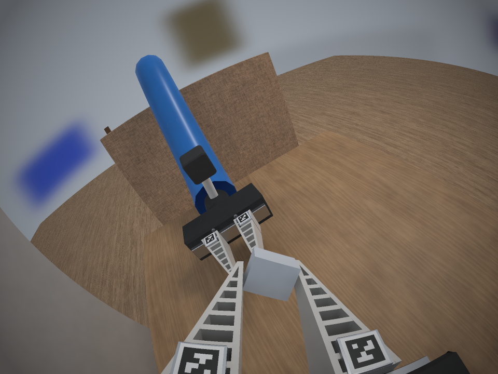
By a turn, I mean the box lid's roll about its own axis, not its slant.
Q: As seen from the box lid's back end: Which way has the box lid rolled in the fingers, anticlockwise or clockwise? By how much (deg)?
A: clockwise, 18 degrees
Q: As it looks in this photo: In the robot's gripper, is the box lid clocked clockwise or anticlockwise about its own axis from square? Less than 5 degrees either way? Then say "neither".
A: clockwise
